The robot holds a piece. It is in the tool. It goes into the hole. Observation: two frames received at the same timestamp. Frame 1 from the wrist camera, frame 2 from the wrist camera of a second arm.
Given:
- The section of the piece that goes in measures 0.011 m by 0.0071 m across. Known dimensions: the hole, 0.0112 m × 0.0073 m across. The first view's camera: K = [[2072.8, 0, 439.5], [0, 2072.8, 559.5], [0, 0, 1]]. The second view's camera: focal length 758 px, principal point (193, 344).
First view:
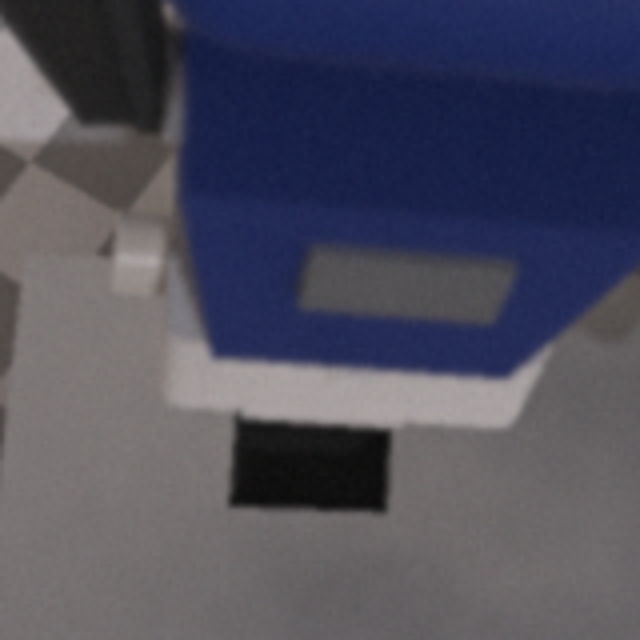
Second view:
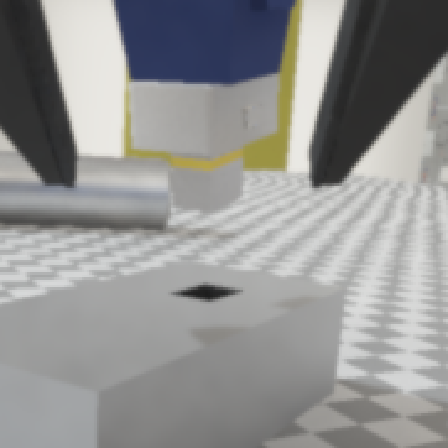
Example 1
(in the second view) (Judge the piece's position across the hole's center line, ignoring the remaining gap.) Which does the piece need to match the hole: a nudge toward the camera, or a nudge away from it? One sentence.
It needs a nudge away from the camera.

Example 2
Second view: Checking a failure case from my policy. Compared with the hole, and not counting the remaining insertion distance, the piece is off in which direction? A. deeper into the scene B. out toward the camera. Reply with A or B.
B

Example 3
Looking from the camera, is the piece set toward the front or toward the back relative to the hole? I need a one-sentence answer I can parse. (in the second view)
It is set toward the front.

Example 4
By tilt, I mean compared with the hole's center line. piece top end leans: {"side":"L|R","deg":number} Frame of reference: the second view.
{"side":"L","deg":4}

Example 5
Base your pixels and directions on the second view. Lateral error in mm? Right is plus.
-0.9 mm

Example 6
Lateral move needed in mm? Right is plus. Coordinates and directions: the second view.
0.9 mm

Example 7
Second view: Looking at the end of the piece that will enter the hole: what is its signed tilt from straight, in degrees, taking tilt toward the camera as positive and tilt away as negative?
-9°

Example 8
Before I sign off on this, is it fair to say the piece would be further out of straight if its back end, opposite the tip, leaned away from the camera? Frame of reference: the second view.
No

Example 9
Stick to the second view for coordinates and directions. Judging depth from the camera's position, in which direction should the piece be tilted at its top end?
Away from the camera's position
